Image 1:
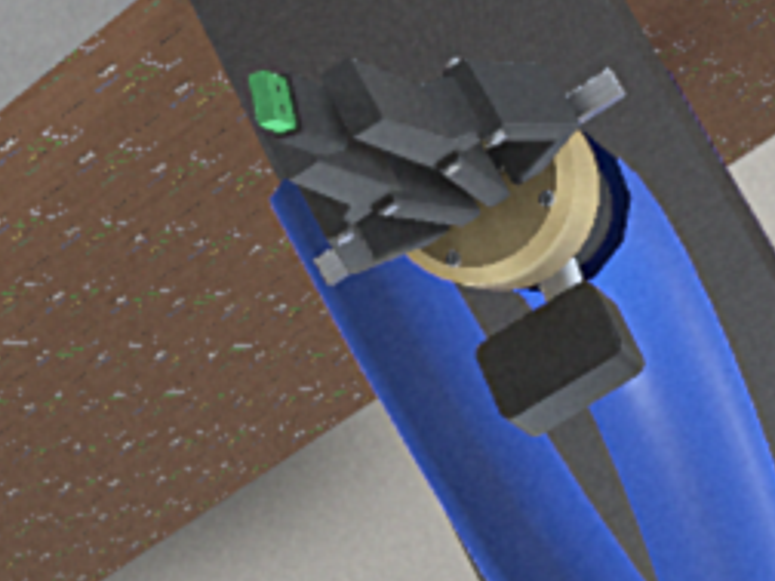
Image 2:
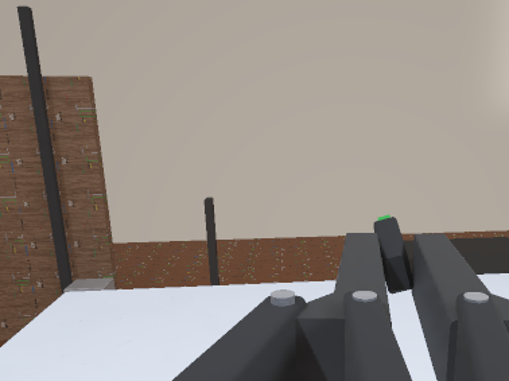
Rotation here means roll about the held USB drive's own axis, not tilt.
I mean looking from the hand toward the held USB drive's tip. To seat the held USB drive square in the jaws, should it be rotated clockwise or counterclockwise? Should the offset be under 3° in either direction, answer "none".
clockwise

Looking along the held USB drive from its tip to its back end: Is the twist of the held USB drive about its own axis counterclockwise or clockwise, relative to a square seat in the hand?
clockwise

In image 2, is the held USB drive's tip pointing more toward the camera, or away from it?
away

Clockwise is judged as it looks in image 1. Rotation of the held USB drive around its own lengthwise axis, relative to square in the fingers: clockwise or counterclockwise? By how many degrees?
16° clockwise

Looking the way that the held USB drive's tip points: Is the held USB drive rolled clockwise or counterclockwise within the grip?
counterclockwise
